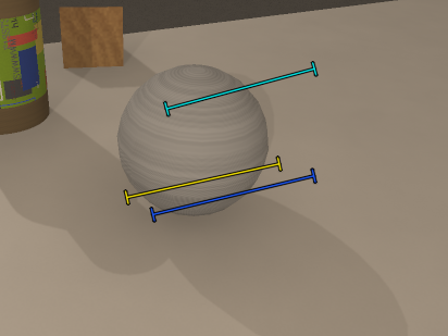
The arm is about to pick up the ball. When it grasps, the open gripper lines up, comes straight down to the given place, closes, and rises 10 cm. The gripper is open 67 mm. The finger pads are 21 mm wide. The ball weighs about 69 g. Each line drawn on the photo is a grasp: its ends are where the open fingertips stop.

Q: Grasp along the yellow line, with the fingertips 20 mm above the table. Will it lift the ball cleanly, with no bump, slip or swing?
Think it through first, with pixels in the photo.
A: Open fingertips: [126, 197] and [279, 163]
Way in: clear.
The fingers overlap it by 40 mm from their tips.
Width at the pads: 59 mm
Once gripped, the pads press on it about 10° from head-on.
Weight: about 69 g
Center of mass: [192, 140], 15 mm horizontally from the middle of where it's gripped
The pads can hold that.
Answer: Yes.
